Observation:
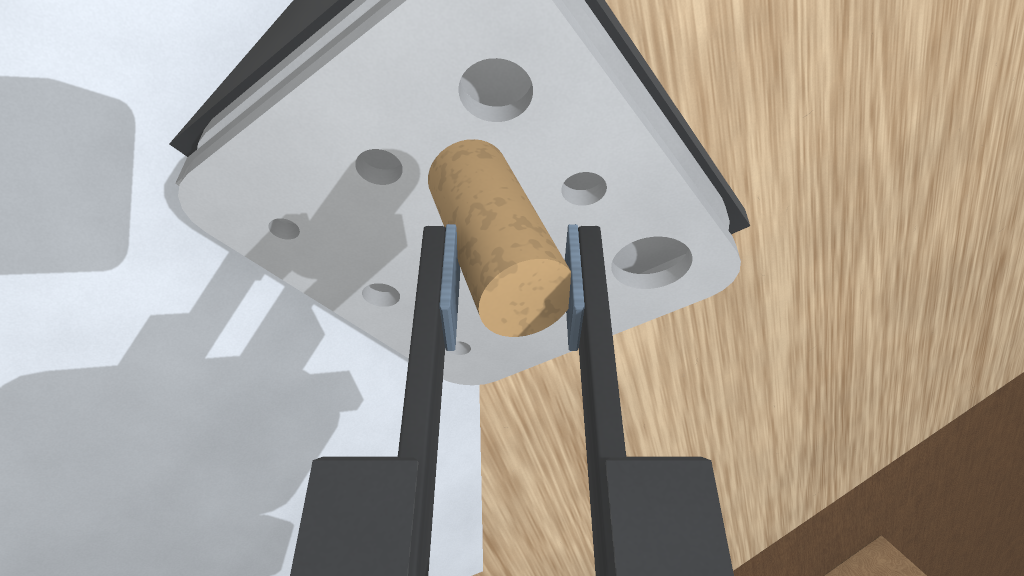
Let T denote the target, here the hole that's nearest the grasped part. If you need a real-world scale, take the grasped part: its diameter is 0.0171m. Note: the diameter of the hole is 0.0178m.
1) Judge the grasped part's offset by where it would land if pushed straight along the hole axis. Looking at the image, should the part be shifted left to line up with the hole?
No
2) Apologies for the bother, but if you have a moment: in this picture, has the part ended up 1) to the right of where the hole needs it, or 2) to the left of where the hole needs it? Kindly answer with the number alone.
2
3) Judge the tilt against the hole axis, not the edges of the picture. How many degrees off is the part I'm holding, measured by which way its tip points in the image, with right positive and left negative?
-17°
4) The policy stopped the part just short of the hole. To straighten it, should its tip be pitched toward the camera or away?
Its tip should be pitched toward the camera.
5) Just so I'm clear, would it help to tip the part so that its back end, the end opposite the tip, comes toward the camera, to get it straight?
No
